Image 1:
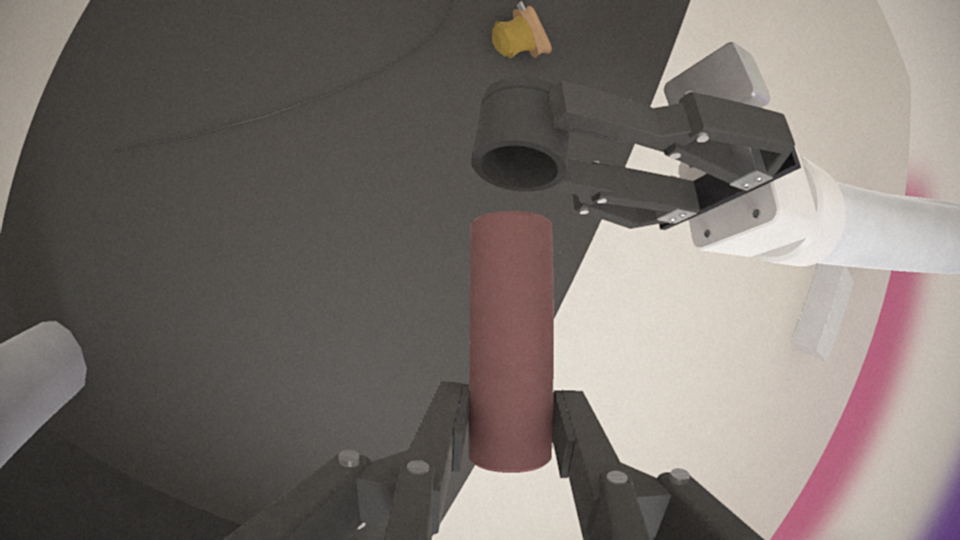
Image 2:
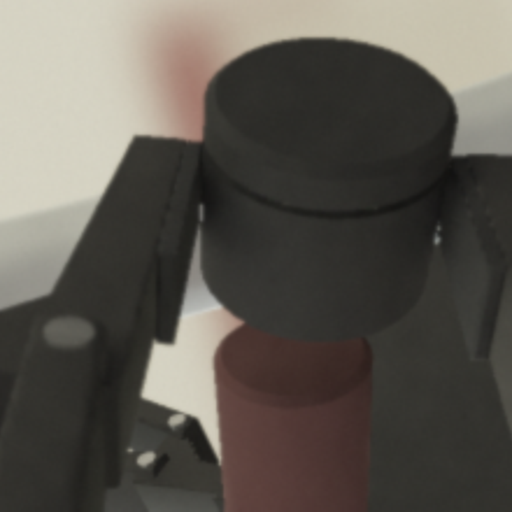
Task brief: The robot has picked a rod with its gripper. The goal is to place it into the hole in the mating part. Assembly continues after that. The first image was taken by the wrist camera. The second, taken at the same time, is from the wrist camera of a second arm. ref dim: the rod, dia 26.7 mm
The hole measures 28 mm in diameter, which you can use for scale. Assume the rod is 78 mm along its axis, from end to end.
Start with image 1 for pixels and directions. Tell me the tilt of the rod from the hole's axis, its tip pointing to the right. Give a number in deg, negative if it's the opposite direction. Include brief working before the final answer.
Tip at [511, 221]
50 mm back along its center line: [511, 376]
If it were straight, that would be at [492, 375]
The difference has a component of 19.5 px to the right
At about 3.27 px/mm, that's 19.5 / 3.27 = 6.0 mm
Its tail end leans asin(6.0 / 50) = 7° that way, so its tip points to the left
Answer: -7

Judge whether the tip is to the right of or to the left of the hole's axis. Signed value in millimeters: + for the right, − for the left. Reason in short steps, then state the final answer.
Tip at [511, 221], hole at [519, 168]
Gap along the axis ≈ 22.1 mm
Pushed straight in, it lands at [517, 165]
Its miss has a component of 1.7 px to the left
Scale that way ≈ 2.83 px/mm
Offset = 1.7 / 2.83 = 0.6 mm
Answer: -0.6

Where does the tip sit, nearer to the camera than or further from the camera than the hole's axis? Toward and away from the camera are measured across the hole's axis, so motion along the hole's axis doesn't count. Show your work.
Image 1: tip at [511, 221], hole at [519, 168]
Image 2: tip at [292, 350], hole at [314, 262]
Let g be the gap along the axis, d the offset away from image 1's camera, and s the offset to the right in image 1
s ≈ -0.6 mm
In image 1 it looks 17.7 mm out along the axis: 0.85 g + 0.53 d = 17.7
In image 2 it looks -1.7 mm across the axis (right is positive): 0.95 d - 0.32 s = -1.7
Solving: g = 22.1 mm, d = -2.0 mm
Answer: Nearer

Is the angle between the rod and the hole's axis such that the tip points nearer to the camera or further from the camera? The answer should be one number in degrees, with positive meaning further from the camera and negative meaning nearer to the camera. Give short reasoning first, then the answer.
If it were straight, the rod would be seen about 65° from end-on
It's seen about 74° from end-on
Its tail end leans 74 - 65 = 9° further from the camera, so its tip points nearer to the camera
Answer: -9
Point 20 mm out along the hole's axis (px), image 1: [513, 218]
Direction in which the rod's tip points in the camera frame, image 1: [0.01, -0.99, 0.16]
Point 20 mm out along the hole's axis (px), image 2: [303, 348]
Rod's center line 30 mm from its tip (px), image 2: [295, 473]
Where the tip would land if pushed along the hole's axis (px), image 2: [303, 255]

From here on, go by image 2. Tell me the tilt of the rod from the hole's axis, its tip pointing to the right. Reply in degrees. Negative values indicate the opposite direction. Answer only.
-6

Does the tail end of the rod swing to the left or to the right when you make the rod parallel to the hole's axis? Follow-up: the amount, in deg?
Left, 6 degrees
